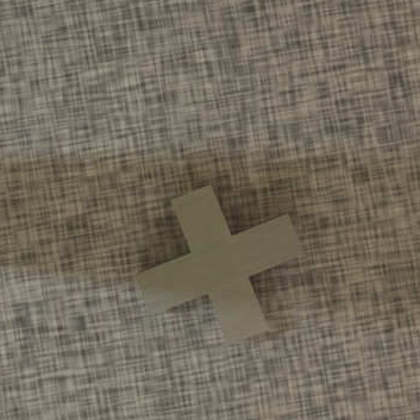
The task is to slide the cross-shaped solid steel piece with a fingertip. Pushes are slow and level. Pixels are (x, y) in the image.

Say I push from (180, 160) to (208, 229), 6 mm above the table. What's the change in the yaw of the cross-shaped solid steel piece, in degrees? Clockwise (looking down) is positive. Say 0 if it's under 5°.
0
